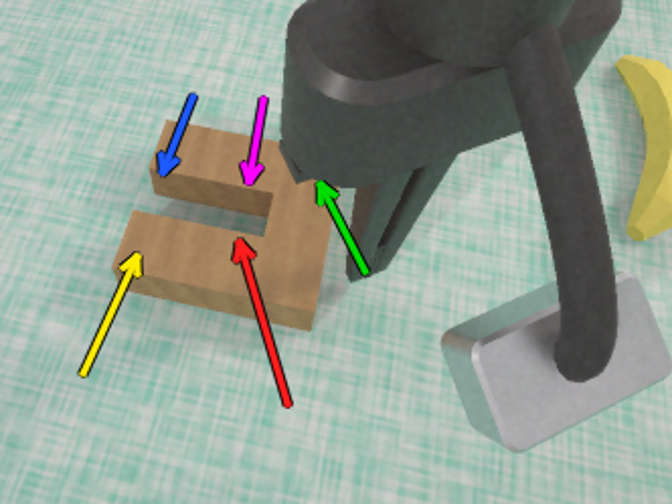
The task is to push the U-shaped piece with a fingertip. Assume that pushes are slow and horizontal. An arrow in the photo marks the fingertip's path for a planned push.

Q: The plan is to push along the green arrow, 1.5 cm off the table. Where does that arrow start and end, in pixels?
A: From (365, 271) to (320, 184)

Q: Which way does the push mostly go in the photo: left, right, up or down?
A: up

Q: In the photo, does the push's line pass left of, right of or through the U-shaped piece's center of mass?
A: Right of it

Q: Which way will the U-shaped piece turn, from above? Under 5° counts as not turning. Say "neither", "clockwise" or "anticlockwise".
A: anticlockwise
